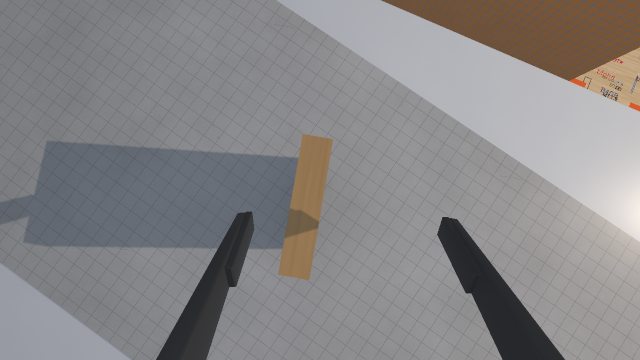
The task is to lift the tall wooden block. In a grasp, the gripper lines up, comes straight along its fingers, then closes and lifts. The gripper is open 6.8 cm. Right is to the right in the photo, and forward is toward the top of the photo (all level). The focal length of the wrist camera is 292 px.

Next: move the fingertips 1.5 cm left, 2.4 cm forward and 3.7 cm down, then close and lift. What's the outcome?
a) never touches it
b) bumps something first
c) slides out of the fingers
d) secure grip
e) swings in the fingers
d

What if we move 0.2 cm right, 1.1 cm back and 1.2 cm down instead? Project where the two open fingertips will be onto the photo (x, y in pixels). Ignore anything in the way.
(264, 245) and (432, 250)

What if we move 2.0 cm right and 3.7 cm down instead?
(311, 214) and (449, 218)

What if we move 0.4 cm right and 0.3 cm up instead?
(264, 221) and (455, 226)

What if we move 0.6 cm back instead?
(253, 236) and (439, 241)
